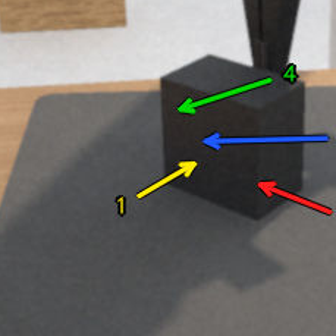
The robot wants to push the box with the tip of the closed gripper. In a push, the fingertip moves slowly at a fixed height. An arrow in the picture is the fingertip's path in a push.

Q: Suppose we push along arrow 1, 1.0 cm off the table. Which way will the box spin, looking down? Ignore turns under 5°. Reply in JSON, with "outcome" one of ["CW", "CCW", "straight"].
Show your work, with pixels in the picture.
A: The push goes from [139, 196] to [194, 163].
In the picture, it goes mostly right.
The center of mass is at [232, 134]. Projected to the push's height, it's at [233, 169].
The push's line passes above the center of mass.
Pushing right, above the center of mass, turns it clockwise.
Answer: {"outcome": "CW"}
